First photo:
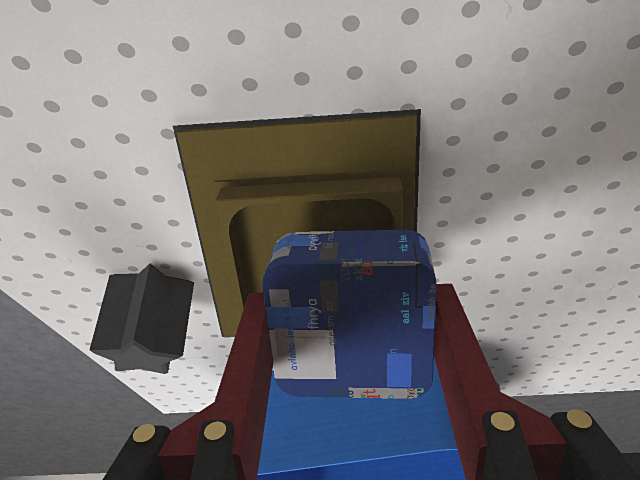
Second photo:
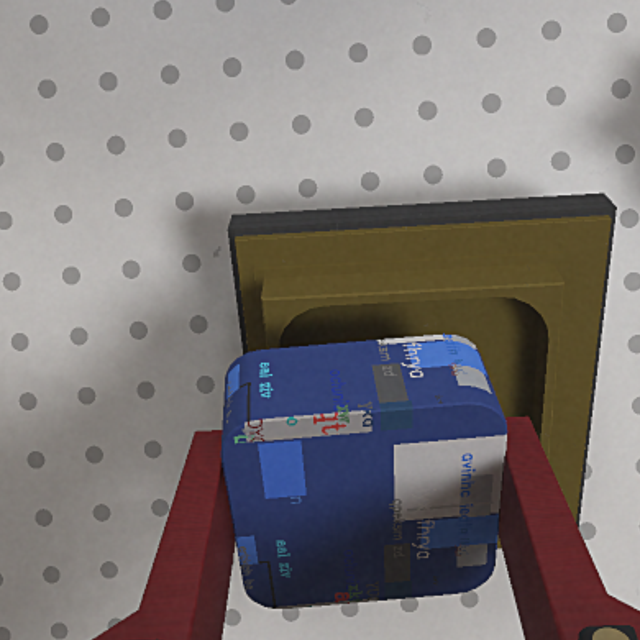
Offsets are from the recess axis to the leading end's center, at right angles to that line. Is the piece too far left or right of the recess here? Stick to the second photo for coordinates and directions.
left
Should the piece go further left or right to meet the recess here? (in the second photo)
right
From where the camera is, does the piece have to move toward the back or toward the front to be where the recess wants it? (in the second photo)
back
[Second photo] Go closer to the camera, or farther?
Farther.
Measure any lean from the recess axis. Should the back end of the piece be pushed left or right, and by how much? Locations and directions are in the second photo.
Left, 3.6°
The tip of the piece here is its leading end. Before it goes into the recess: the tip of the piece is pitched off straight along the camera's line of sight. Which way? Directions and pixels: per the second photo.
Toward the lens
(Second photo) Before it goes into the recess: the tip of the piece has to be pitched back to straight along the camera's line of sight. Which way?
Away from the lens
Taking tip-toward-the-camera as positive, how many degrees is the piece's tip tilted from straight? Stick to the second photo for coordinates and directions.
5.7 degrees
